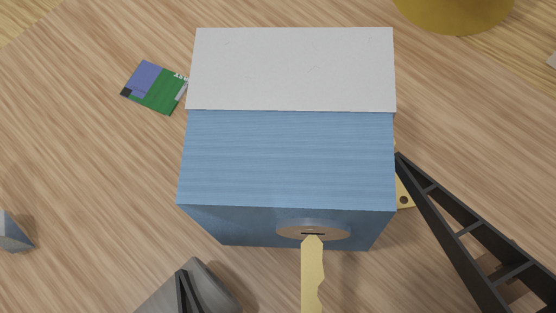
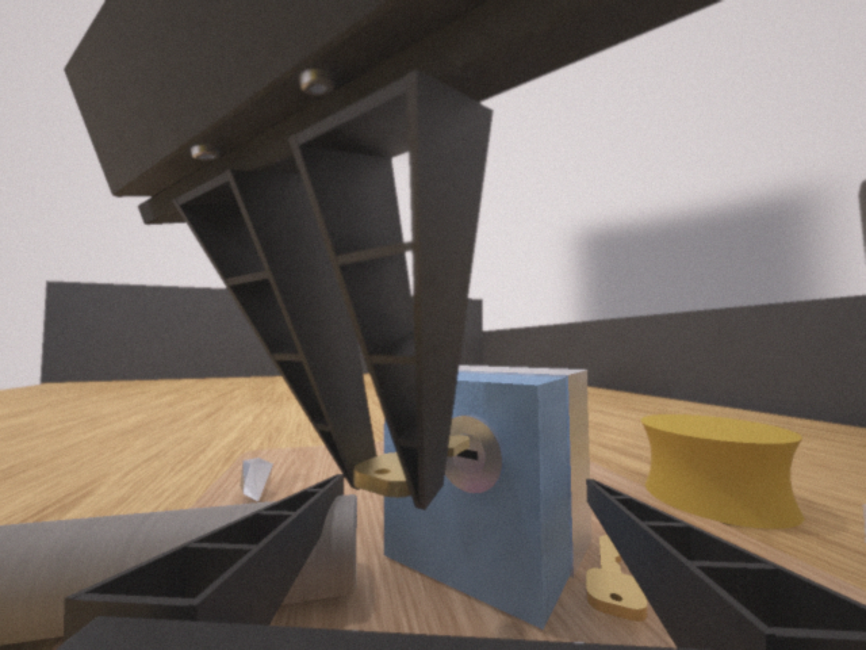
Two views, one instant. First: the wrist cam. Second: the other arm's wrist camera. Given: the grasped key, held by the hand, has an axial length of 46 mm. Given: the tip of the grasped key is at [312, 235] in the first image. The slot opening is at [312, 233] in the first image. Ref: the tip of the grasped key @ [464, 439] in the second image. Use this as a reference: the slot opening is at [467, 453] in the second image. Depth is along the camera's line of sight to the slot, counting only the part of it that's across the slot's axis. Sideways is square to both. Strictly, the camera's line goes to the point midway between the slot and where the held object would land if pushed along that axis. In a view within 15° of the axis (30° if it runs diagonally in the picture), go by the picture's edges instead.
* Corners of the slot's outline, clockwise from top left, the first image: [300, 232], [324, 233], [324, 235], [301, 234]
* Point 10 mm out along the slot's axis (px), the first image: [312, 263]
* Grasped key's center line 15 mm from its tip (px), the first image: [313, 281]
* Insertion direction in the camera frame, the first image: [0.06, -0.93, 0.36]
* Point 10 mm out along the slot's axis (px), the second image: [452, 461]
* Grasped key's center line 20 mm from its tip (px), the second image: [433, 455]
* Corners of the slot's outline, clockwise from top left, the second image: [457, 447], [478, 451], [478, 460], [457, 456]
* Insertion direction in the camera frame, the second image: [0.58, 0.05, 0.81]
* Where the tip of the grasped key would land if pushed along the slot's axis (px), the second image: [467, 438]
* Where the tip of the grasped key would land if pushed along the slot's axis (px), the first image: [312, 230]
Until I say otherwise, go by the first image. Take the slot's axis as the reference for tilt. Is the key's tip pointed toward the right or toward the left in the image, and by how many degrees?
Toward the left, 2.3°
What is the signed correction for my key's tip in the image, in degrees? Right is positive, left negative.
2.3°
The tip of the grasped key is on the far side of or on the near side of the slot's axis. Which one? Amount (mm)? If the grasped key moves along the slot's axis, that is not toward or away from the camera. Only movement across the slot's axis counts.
5.2 mm to the near side
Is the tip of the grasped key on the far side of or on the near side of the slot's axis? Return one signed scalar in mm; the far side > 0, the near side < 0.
-5.2
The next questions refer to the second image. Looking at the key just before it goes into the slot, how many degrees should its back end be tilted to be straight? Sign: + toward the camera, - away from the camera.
-2.0°
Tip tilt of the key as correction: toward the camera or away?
As correction, the tip should be tilted 2.0° toward the camera.
